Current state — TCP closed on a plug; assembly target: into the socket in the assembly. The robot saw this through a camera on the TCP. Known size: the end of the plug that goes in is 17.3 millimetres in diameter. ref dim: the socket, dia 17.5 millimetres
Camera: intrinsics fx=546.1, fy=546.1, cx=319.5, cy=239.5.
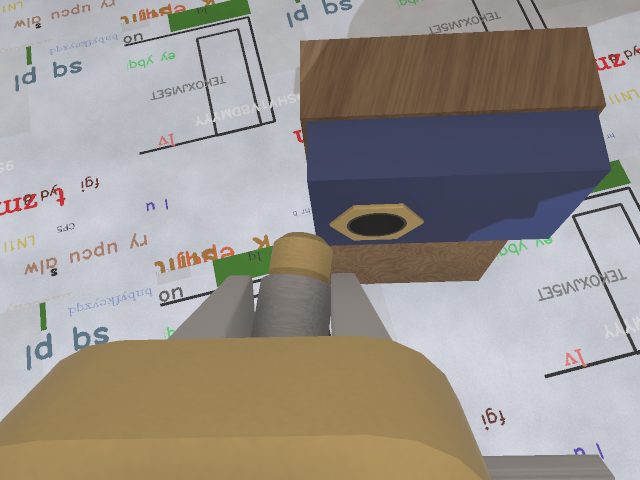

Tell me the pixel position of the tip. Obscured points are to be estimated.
[304, 240]
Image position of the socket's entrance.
[376, 225]
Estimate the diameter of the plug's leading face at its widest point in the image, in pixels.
41
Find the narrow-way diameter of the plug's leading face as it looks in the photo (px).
15
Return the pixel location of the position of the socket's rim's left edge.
[349, 226]
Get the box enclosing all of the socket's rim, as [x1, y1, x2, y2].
[349, 214, 403, 235]
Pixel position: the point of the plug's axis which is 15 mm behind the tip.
[296, 289]
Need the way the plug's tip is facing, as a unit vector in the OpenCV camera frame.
[0.13, -0.92, 0.36]
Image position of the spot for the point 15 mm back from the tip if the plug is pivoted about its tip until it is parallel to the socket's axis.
[304, 289]
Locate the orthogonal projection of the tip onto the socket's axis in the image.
[378, 256]
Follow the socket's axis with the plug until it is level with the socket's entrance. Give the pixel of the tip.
[304, 206]
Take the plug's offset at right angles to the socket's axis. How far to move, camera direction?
15.8 mm away from the camera.
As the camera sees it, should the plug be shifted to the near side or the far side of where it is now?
the far side
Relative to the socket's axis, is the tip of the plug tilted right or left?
Right
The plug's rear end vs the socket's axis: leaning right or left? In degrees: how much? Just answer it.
8.3° left
